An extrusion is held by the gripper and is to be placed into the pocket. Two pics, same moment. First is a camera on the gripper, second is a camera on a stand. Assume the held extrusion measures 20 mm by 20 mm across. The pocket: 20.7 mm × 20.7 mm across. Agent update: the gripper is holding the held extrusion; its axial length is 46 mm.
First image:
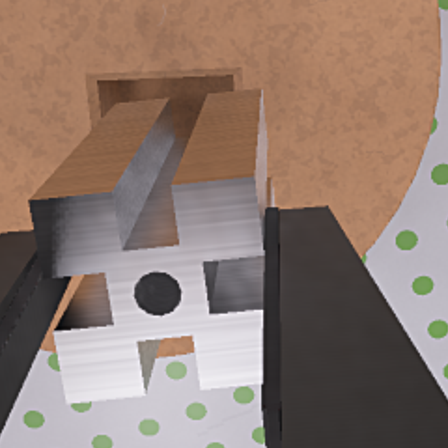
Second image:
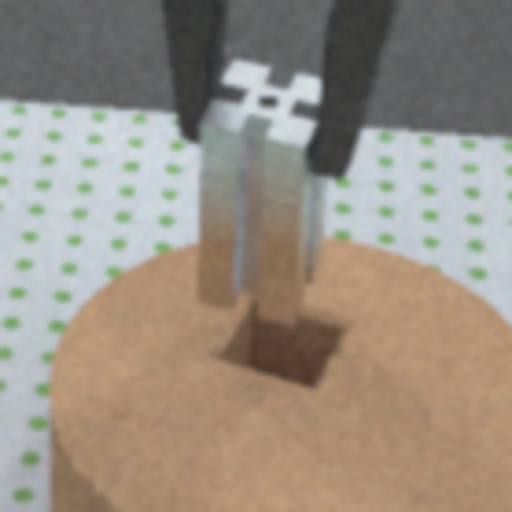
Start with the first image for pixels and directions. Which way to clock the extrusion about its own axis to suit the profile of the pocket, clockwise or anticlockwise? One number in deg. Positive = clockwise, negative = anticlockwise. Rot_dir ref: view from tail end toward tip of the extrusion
4

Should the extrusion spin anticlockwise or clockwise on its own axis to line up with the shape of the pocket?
Clockwise

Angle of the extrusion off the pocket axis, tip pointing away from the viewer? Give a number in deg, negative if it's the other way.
5

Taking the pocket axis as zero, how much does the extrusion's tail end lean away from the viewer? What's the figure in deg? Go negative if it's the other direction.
-5

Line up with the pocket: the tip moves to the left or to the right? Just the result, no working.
Left

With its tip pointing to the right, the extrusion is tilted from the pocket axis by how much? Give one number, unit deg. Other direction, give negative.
2

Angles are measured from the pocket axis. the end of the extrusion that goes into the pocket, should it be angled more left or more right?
left

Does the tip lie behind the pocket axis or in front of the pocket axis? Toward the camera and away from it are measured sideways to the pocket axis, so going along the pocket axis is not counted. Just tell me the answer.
In front

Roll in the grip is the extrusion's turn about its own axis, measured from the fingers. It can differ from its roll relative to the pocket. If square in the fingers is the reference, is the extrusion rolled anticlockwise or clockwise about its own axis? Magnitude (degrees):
1° anticlockwise
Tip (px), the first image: (198, 166)
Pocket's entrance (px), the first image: (170, 145)
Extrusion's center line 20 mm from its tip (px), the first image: (184, 208)
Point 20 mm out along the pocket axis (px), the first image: (156, 192)
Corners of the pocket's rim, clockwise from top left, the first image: (95, 83), (233, 77), (240, 204), (110, 210)
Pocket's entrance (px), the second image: (282, 338)
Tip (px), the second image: (260, 280)
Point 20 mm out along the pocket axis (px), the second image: (289, 262)
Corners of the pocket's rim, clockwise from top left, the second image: (253, 295), (347, 323), (313, 384), (217, 354)
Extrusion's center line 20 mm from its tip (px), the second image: (263, 206)
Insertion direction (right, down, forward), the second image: [0.00, 0.83, 0.56]
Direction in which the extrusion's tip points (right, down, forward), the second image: [0.03, 0.78, 0.63]
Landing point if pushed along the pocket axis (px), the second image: (255, 335)
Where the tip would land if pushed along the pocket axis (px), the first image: (204, 134)
